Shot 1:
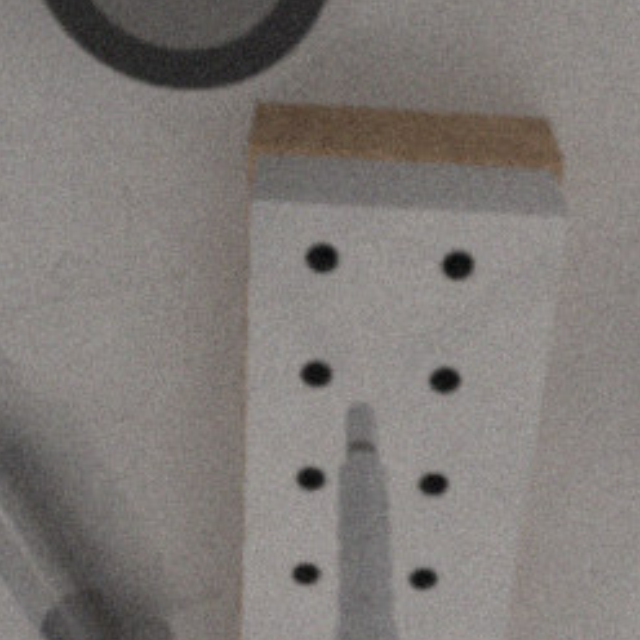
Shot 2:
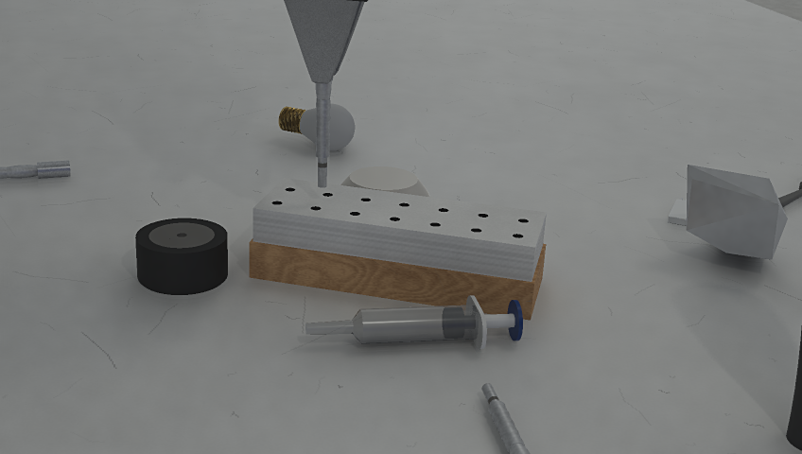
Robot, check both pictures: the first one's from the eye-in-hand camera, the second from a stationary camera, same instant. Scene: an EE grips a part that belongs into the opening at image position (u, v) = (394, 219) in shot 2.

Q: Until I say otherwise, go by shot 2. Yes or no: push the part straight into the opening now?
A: No. Shift the part 29.6 mm to the right and 13.6 mm nearer to the camera. Then slide it straight in.
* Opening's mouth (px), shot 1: (306, 574)
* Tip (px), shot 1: (360, 414)
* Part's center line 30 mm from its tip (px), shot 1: (365, 571)
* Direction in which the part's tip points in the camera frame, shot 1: [-0.02, -0.50, 0.86]
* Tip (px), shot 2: (322, 186)
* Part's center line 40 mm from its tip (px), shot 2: (323, 90)
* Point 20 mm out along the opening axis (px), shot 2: (397, 171)
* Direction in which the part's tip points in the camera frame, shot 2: [-0.04, 0.93, 0.37]
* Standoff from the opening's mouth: 7.6 mm
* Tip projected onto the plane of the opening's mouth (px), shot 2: (321, 203)
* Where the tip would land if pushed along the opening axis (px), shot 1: (360, 381)
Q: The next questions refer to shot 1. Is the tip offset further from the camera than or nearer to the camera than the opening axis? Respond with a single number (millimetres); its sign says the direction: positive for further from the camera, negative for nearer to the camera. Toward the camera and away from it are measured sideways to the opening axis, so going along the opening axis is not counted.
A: -31.9
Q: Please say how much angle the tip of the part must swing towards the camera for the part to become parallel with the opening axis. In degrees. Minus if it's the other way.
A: 1
